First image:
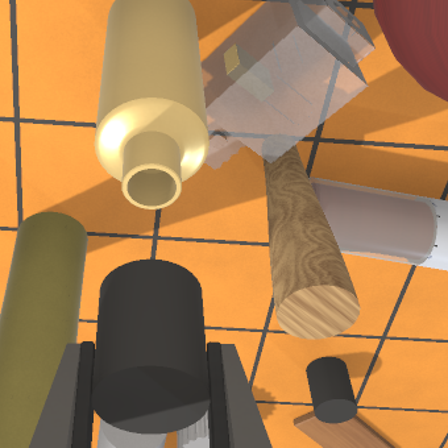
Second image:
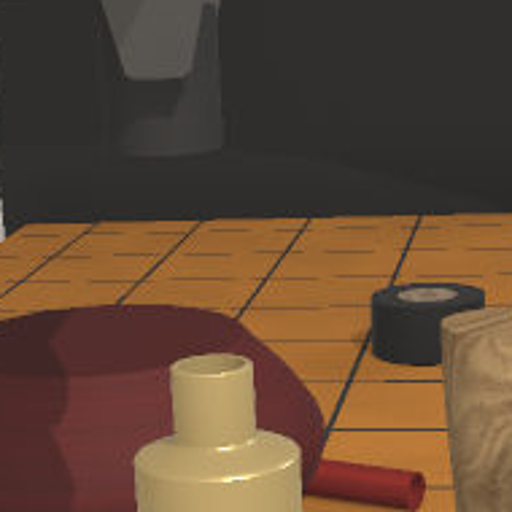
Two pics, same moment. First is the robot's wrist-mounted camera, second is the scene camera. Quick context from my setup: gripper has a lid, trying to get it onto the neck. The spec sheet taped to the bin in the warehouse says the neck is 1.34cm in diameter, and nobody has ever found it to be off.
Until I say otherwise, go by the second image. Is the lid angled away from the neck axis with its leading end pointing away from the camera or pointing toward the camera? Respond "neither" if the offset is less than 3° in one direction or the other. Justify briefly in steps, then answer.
If it were straight, the lid would be seen about 82° from end-on
It's seen about 82° from end-on
Its tail end leans 82 - 82 = 0°
So: neither
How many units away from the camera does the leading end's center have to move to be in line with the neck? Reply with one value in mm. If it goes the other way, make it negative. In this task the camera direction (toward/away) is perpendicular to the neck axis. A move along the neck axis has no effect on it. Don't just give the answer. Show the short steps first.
The second image: leading end at [164, 149], neck at [211, 364]
The first image: leading end at [150, 293], neck at [151, 187]
Let g be the gap along the axis, d the offset away from the second image's camera, and s the offset to the right in the second image
s ≈ -5.2 mm
In the second image it looks 33.5 mm out along the axis: 0.97 g + 0.25 d = 33.5
In the first image it looks -0.2 mm across the axis (right is positive): 0.99 d + 0.13 s = -0.2
Solving: g = 34.4 mm, d = 0.5 mm
So: -0.5
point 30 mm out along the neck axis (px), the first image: [151, 293]
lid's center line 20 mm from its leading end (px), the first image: [150, 395]
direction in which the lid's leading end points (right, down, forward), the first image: [0.01, -0.58, 0.81]
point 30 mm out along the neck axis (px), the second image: [199, 177]
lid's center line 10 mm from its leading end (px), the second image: [160, 83]
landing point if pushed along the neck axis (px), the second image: [179, 365]
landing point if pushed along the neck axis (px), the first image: [150, 169]
